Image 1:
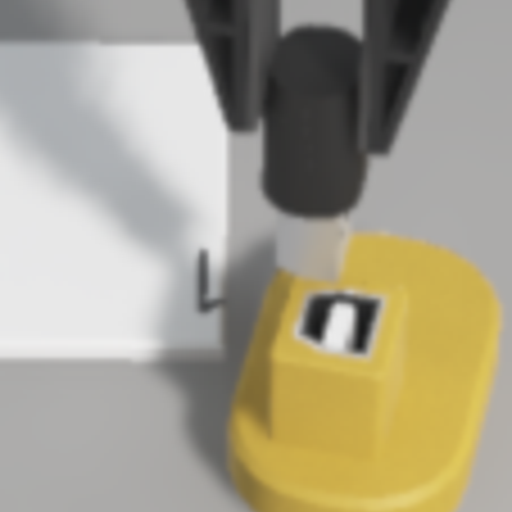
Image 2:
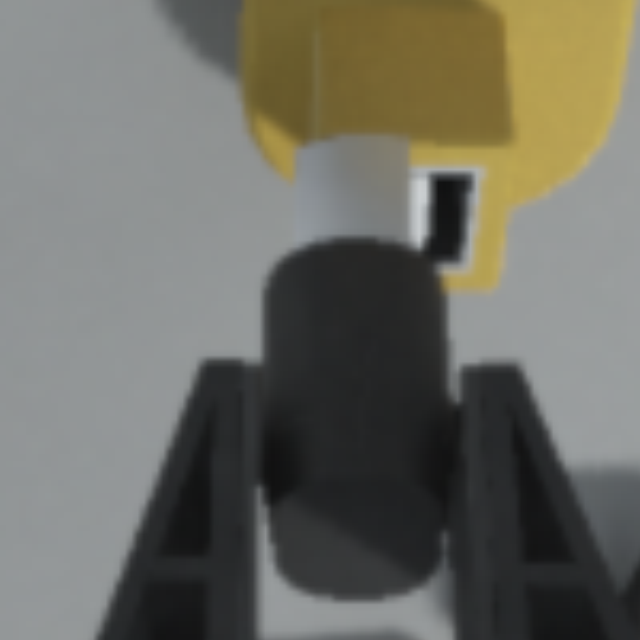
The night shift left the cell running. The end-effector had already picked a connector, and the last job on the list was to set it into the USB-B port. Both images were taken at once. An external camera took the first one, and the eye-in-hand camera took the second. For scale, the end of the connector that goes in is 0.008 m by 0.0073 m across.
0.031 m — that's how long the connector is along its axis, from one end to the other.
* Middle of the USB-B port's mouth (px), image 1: (339, 321)
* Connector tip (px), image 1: (312, 254)
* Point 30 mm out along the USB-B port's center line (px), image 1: (345, 132)
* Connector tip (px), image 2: (350, 179)
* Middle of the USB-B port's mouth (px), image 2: (410, 219)
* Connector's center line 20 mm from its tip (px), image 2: (355, 401)
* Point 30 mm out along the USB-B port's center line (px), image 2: (427, 555)
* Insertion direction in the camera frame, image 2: [0.01, -0.74, 0.67]
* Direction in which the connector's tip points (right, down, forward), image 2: [0.01, -0.74, 0.67]
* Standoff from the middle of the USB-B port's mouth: 3.3 mm
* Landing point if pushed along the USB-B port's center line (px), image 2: (350, 146)
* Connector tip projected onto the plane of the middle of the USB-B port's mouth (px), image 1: (312, 274)

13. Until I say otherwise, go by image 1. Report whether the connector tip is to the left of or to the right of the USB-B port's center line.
Left

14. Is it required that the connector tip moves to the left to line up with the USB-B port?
No

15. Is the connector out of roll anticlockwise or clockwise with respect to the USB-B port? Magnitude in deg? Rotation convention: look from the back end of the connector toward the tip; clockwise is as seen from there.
1° anticlockwise

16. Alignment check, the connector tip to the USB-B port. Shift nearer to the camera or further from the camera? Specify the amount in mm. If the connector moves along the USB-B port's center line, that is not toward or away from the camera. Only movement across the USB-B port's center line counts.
7.1 mm nearer

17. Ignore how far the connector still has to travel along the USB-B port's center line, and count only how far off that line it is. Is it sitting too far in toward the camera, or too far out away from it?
Too far out away from it

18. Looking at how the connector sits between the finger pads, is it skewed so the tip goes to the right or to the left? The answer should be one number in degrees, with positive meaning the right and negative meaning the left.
0

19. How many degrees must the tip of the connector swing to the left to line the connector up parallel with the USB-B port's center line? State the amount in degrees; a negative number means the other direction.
0

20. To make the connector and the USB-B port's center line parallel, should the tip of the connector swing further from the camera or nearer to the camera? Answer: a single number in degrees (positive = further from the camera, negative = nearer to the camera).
0

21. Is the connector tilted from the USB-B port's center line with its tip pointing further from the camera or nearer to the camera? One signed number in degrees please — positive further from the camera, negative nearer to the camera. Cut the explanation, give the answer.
0

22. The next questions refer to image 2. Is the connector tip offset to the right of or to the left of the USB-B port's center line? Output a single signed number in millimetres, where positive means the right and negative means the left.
-3.9
